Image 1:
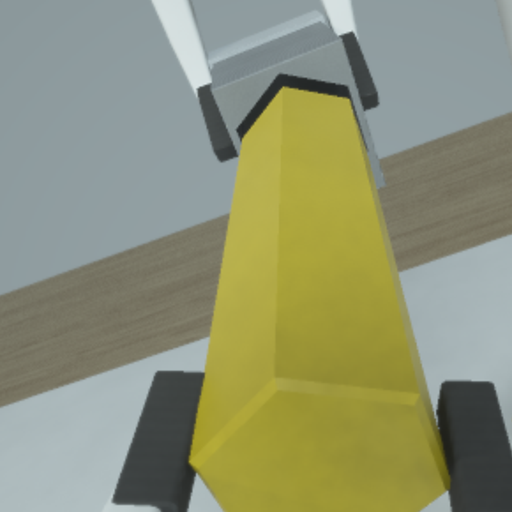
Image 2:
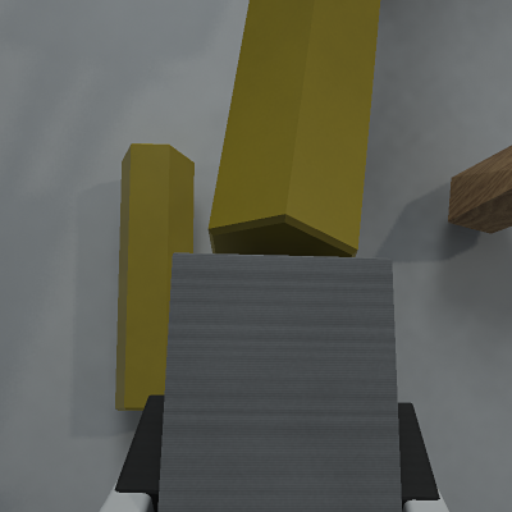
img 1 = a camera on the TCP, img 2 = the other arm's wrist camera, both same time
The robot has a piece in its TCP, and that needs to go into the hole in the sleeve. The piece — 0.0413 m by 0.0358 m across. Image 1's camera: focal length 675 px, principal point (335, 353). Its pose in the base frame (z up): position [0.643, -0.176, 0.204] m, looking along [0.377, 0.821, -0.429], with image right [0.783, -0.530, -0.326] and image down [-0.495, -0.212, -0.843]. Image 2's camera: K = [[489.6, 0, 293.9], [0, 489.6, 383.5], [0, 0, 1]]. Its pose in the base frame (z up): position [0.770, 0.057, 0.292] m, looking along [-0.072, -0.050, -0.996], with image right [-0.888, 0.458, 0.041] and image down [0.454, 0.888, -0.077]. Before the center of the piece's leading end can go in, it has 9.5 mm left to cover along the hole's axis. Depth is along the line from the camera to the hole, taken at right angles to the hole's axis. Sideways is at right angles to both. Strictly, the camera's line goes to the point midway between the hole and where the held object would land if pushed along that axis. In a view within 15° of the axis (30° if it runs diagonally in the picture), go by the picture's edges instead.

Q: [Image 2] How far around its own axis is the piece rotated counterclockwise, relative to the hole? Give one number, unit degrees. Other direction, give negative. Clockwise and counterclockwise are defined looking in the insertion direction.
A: 1
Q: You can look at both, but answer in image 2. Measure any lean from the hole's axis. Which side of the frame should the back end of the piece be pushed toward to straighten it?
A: Left
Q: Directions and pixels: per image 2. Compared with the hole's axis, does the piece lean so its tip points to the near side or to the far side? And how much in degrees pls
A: 3° to the near side
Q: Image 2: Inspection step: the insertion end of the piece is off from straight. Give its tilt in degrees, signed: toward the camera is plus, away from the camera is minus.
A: 3°
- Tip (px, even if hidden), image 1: (306, 148)
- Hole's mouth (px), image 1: (303, 140)
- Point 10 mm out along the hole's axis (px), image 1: (306, 148)
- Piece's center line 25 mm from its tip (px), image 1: (308, 178)
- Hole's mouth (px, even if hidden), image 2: (280, 300)
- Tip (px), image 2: (281, 265)
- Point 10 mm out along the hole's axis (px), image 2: (281, 263)
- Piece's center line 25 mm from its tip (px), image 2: (292, 181)
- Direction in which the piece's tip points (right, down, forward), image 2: [-0.11, 0.96, -0.26]
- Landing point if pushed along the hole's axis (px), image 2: (280, 300)
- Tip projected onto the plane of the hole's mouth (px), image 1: (303, 140)
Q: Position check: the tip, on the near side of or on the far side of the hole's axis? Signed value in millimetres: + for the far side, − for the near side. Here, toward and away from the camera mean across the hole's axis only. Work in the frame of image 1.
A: -0.1
